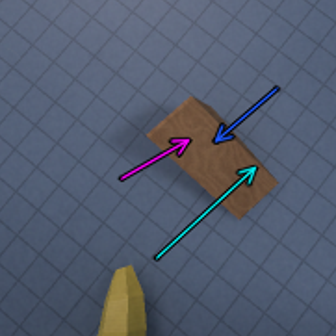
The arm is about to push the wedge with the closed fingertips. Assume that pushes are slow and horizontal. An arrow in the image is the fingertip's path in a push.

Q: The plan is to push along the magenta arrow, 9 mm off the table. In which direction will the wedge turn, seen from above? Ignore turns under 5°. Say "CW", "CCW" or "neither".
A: CW
